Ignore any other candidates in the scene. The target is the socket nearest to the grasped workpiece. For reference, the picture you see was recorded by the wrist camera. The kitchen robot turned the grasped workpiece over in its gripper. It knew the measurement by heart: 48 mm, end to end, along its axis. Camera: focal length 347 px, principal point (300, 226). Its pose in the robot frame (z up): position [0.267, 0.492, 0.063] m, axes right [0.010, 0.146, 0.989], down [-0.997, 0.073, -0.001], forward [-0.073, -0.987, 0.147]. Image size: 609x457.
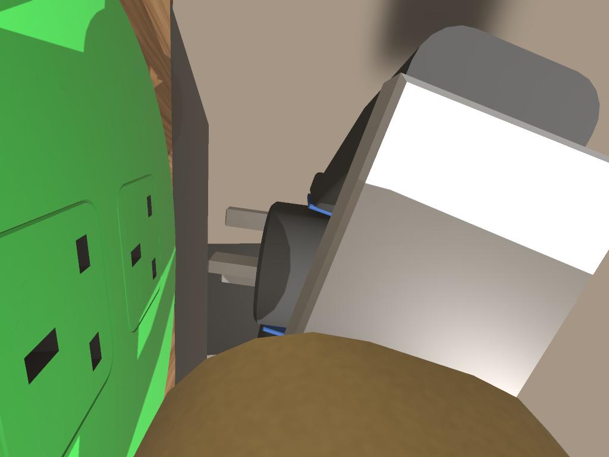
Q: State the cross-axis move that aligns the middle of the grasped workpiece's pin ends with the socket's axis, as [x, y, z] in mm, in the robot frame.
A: [3.5, 7.2, 0.0]
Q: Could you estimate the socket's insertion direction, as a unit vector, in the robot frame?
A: [0.00, 0.00, -1.00]
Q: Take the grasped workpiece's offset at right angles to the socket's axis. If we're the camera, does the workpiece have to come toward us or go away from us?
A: toward us
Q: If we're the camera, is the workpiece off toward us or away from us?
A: away from us
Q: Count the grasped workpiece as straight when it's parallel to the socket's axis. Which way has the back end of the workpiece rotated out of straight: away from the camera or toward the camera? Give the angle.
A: Toward the camera, 8°
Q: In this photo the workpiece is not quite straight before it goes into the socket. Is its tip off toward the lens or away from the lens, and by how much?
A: Away from the lens, 8°
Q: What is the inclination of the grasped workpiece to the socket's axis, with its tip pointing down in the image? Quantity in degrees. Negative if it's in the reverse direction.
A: -8
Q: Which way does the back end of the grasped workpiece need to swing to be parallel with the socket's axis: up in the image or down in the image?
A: Up
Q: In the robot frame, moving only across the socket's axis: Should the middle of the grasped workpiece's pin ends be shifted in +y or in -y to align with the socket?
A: +y
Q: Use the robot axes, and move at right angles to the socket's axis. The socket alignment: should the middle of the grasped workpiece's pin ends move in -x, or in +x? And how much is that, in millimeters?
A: +x, 3.5 mm
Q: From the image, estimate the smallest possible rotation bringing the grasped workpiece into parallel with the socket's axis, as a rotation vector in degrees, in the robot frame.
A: [9, 7, 0]
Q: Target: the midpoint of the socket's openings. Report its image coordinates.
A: (143, 246)
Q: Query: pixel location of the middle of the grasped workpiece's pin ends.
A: (217, 253)
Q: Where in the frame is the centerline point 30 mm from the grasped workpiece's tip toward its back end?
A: (304, 265)
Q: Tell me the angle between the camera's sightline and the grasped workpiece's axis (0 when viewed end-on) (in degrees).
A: 77 degrees
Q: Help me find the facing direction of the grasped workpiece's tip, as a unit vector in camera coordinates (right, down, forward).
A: [-0.99, -0.14, 0.01]
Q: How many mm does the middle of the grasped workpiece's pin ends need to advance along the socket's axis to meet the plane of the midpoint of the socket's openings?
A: 21.7 mm
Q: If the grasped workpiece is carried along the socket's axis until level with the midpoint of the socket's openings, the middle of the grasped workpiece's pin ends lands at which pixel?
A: (150, 254)
